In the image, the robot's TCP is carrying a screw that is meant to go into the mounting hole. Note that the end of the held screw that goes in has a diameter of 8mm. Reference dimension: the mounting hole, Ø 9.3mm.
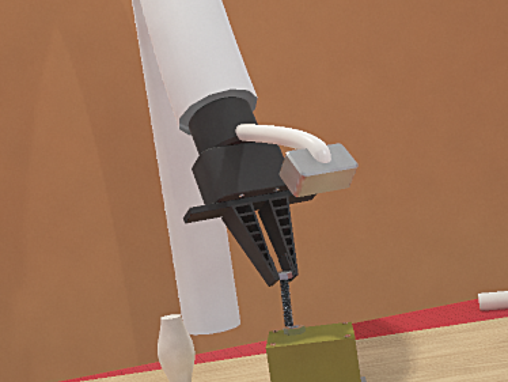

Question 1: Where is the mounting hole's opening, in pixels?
[294, 326]
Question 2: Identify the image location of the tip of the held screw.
[289, 326]
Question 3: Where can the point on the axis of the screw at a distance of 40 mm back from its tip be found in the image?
[283, 278]
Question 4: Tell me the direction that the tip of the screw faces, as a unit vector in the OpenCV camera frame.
[0.12, 0.99, 0.06]
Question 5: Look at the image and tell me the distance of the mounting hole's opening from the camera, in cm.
67.0 cm
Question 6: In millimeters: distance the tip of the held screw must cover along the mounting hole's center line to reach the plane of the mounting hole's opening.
1 mm
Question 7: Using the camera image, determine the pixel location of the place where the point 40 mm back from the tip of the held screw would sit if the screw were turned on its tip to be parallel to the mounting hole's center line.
[282, 278]
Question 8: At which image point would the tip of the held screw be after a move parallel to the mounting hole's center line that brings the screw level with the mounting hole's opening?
[289, 327]
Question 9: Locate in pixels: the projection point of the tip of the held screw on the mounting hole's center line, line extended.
[293, 325]
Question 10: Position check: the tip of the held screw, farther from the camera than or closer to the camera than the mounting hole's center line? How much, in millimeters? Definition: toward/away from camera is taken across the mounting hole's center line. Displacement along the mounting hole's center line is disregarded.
Can't tell exactly from this view: somewhere between 16 mm closer and 6 mm farther. I'd look again from closer, or from another side.
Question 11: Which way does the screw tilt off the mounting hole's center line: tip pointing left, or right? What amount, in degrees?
Left, 1.9°
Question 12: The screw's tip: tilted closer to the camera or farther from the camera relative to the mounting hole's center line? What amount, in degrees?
Closer, 0.9°
